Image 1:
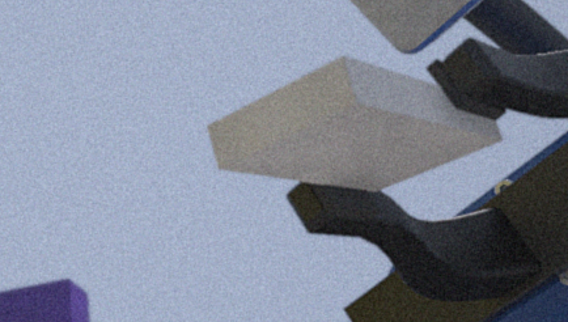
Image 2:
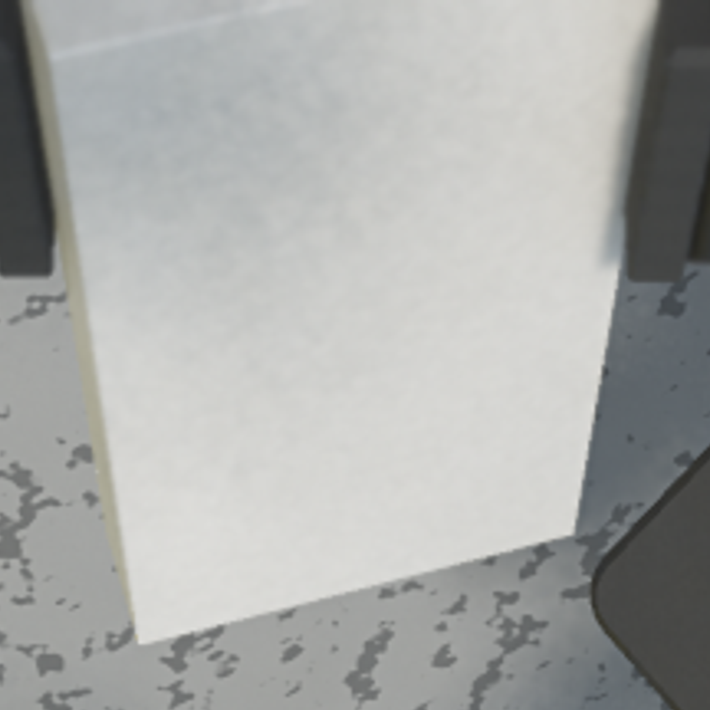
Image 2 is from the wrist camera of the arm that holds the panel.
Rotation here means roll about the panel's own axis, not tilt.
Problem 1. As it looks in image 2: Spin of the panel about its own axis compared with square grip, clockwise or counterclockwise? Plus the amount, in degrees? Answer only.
16.6 degrees counterclockwise
